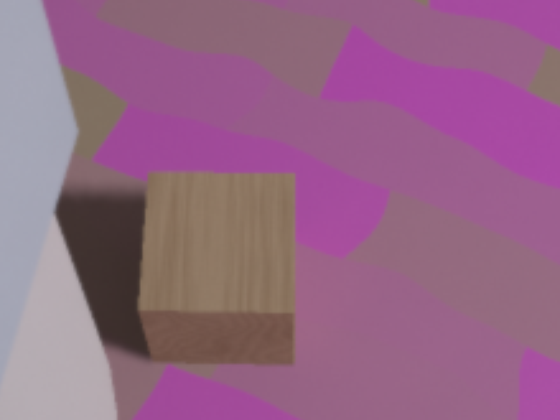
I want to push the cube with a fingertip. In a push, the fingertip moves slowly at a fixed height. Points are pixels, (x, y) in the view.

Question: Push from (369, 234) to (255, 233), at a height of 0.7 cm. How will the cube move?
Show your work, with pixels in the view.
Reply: In the view, it goes mostly left.
The center of mass is at (222, 270). Projected to the push's height, it's at (224, 286).
The push's line passes above the center of mass.
Pushing left, above the center of mass, turns it counterclockwise.
Answer: It slides, and turns counterclockwise by about 35° (seen from above).
